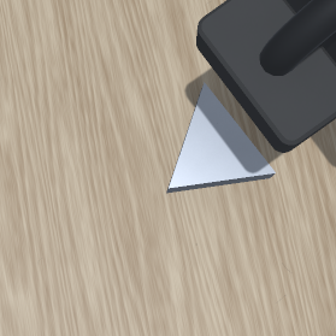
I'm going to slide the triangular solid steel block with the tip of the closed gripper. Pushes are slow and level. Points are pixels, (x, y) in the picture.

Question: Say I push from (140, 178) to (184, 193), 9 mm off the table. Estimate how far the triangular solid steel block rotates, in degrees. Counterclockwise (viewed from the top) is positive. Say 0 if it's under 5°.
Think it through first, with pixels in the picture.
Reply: In the picture, it goes mostly right.
The center of mass is at (214, 150).
The push's line passes below the center of mass.
Pushing right, below the center of mass, turns it counterclockwise.
Answer: 24
